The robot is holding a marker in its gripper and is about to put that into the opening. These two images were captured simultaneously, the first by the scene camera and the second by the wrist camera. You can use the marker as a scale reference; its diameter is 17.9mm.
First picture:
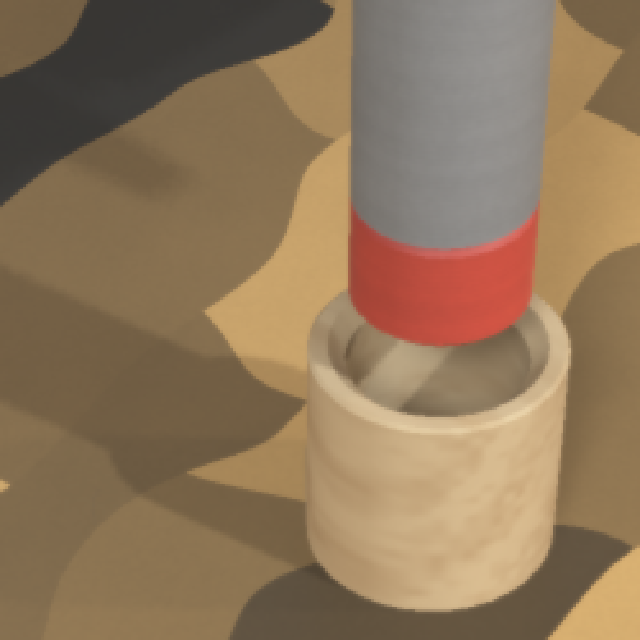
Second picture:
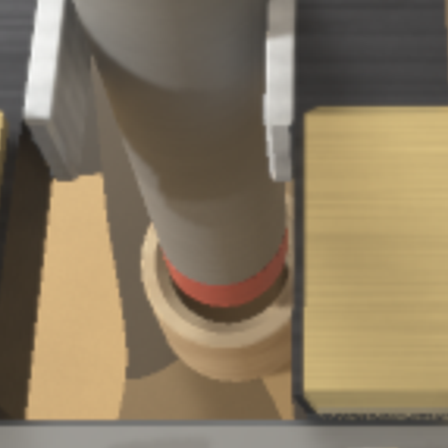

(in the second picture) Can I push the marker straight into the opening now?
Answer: Yes. It's lined up and straight, so slide it straight in.
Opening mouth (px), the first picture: [438, 344]
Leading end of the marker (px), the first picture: [439, 294]
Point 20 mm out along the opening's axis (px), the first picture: [446, 178]
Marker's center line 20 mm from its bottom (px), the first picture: [447, 121]
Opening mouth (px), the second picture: [228, 256]
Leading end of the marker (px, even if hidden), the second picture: [226, 244]
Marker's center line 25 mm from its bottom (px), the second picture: [215, 189]
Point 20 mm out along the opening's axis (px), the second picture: [219, 216]
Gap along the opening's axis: 6.2 mm
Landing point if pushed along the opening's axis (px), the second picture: [229, 256]
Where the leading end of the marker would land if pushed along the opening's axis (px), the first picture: [437, 343]
